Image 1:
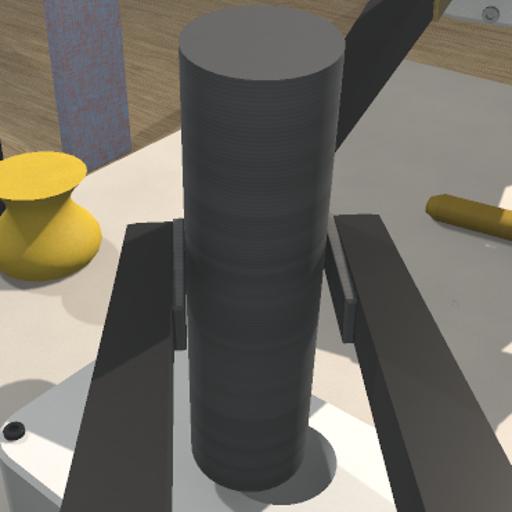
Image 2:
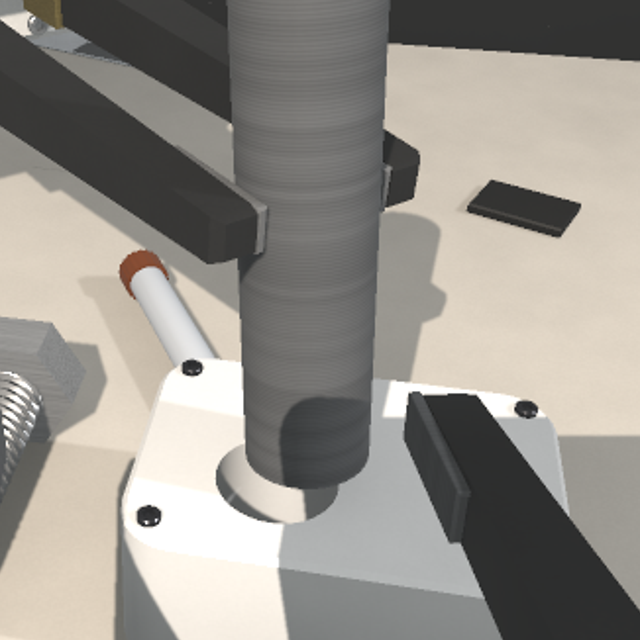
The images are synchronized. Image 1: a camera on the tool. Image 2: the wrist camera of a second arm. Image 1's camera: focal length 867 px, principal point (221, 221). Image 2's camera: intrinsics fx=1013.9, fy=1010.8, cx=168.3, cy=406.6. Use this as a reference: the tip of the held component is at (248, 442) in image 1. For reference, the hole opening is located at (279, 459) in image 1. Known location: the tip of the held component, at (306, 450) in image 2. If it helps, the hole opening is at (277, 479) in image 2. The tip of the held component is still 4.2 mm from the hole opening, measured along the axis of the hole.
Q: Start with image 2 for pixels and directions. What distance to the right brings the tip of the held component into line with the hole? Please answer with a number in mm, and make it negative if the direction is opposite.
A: -4
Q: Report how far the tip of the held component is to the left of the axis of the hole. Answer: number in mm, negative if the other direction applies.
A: -4
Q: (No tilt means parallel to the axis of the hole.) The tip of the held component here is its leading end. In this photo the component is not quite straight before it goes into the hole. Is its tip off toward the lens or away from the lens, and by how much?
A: Toward the lens, 4°
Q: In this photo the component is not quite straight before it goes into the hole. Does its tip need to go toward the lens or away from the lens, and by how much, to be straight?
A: Away from the lens, 4°
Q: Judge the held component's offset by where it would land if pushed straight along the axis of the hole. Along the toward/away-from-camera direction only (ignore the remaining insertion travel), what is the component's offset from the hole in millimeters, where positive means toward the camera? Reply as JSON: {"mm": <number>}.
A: {"mm": -3}
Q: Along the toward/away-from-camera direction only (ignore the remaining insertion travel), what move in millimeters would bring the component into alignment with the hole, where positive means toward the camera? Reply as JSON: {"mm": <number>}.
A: {"mm": 3}
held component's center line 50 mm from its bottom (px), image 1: (255, 228)
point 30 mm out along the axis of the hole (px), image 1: (281, 331)
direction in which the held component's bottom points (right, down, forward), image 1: [0.00, 0.79, 0.62]
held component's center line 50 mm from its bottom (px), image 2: (307, 172)
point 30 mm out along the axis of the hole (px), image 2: (291, 337)
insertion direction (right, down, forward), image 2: [-0.01, 0.77, 0.64]
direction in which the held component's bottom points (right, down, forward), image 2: [0.07, 0.82, 0.56]
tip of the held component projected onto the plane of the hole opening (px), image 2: (304, 468)
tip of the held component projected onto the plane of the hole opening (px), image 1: (248, 459)
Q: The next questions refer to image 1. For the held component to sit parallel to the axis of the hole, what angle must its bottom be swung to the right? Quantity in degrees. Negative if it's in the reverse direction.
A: +2
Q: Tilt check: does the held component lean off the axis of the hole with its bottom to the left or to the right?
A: left
